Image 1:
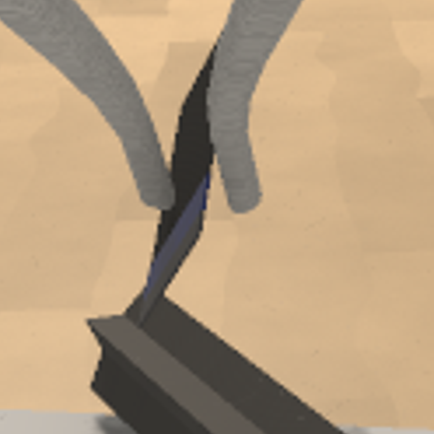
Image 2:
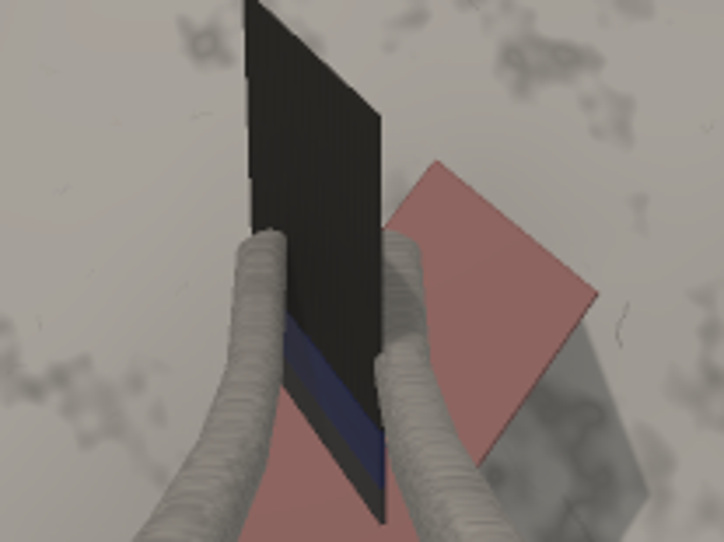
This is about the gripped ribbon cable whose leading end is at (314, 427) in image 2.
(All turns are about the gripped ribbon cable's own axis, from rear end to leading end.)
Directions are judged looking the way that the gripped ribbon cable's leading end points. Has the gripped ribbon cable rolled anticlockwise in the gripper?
Yes
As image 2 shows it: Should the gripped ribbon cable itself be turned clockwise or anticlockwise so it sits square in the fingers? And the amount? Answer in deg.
27° clockwise
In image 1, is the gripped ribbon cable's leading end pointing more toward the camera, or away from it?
Toward
